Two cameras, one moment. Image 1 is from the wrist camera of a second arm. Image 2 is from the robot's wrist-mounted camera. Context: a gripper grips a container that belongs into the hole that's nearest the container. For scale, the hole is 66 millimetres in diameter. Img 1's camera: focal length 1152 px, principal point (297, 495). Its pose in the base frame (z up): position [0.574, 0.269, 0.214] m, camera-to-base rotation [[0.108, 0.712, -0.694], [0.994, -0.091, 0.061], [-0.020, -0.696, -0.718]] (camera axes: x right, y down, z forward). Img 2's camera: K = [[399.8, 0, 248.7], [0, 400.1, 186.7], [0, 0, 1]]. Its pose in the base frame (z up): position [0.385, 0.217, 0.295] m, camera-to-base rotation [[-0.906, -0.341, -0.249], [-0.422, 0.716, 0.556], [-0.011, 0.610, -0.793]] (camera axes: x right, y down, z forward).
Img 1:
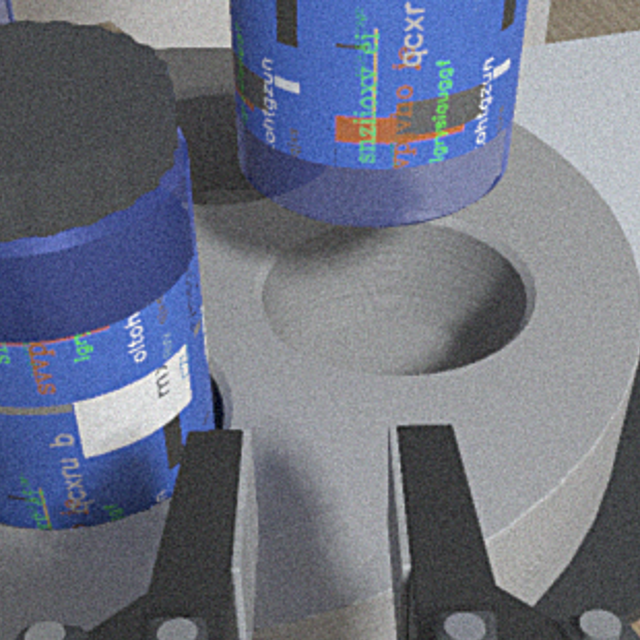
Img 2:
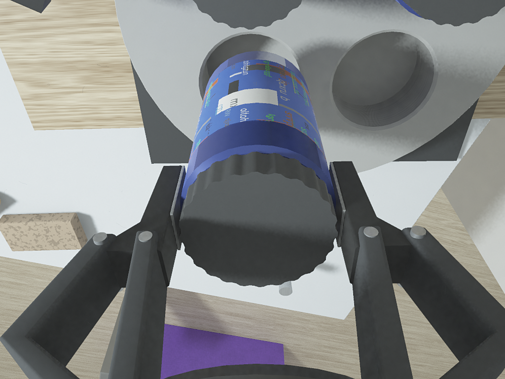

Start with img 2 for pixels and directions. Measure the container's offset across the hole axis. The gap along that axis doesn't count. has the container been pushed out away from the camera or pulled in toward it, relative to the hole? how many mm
pulled in toward the camera, 5.3 mm
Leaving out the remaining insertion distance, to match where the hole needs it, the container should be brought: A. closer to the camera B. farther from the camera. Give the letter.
B
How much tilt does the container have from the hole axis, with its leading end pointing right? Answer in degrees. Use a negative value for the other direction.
0.0
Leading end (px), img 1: (372, 158)
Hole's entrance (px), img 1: (394, 285)
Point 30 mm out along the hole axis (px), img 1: (399, 177)
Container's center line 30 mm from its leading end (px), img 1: (376, 28)
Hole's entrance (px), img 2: (251, 85)
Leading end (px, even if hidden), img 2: (256, 101)
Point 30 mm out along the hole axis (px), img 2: (251, 106)
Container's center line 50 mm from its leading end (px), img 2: (257, 146)
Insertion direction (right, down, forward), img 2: [0.01, -0.61, 0.79]
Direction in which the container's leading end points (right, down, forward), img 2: [0.01, -0.61, 0.79]
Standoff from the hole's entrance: 35.0 mm
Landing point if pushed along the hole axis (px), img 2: (256, 78)
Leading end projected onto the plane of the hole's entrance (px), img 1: (368, 285)
